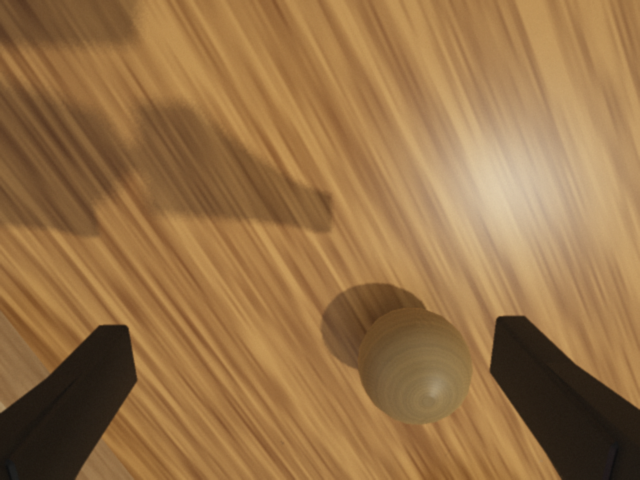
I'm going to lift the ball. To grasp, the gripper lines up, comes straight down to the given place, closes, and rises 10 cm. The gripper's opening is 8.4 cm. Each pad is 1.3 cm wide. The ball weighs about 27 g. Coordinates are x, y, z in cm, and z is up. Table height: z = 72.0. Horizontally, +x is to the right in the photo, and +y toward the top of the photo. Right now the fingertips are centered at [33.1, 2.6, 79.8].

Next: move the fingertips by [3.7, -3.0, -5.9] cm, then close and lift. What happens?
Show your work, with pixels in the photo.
Open fingertips: [301, 334] and [511, 329]
Their height above the table: 1.8 cm
Way in: clear.
The fingers overlap it by 2.4 cm from their tips.
Width at the pads: 4.2 cm
Once gripped, the pads press on it about 20° from head-on.
Weight: about 27 g
Center of mass: [413, 363], 1.3 cm horizontally from the middle of where it's gripped
The pads can hold that.
Answer: It's held firmly, and lifts cleanly.
